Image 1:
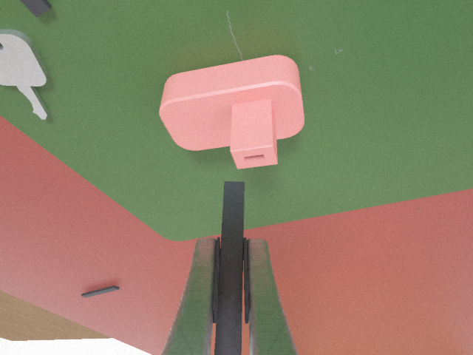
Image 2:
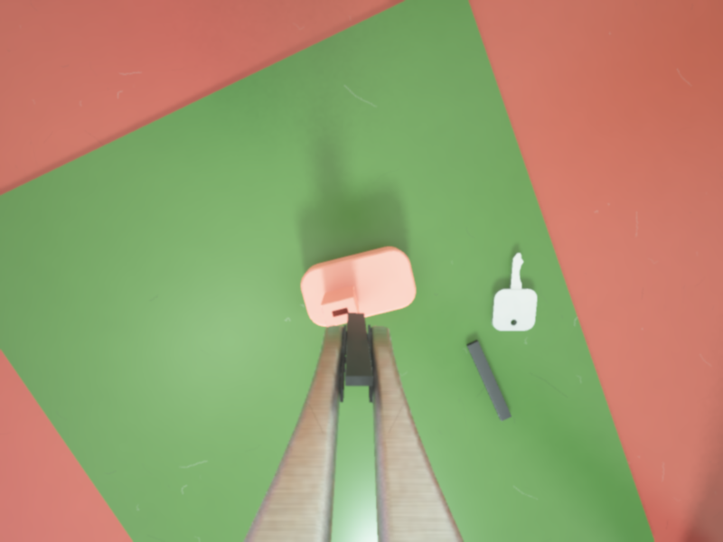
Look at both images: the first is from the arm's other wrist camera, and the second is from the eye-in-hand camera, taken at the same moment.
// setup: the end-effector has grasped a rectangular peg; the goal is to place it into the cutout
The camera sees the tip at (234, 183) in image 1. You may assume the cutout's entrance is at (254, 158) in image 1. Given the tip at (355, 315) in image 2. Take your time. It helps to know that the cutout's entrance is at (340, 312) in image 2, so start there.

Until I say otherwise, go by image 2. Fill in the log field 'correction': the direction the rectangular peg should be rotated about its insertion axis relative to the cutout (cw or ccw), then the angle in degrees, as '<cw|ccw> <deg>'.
ccw 15

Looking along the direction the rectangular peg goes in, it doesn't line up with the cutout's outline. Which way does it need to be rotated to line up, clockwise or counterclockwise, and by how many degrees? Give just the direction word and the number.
counterclockwise 15

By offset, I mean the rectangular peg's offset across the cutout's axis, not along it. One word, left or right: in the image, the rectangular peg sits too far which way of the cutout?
right

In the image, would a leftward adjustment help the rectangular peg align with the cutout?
Yes

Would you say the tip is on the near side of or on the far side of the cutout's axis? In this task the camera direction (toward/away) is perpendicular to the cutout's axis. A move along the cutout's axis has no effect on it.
Near side

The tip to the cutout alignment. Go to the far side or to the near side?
Far side

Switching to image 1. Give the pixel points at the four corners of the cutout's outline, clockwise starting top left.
(243, 157), (263, 154), (265, 159), (245, 162)

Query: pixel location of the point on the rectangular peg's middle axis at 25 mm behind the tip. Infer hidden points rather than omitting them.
(231, 249)

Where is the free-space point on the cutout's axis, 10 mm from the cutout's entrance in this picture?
(254, 180)

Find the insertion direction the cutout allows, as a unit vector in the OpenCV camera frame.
[0.03, -0.81, 0.58]

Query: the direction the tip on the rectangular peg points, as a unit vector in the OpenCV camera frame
[0.03, -0.81, 0.58]

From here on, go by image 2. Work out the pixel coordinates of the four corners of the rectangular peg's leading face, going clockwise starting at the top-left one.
(347, 312), (364, 312), (364, 319), (347, 318)

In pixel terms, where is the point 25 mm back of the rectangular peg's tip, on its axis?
(356, 337)

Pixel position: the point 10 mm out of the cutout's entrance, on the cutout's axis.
(339, 319)

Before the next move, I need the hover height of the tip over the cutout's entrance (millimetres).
10.3

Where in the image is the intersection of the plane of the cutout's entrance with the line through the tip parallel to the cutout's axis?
(355, 308)

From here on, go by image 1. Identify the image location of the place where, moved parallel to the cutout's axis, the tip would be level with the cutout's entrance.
(235, 160)

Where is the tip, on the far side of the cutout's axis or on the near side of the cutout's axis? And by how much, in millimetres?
1.4 mm to the far side
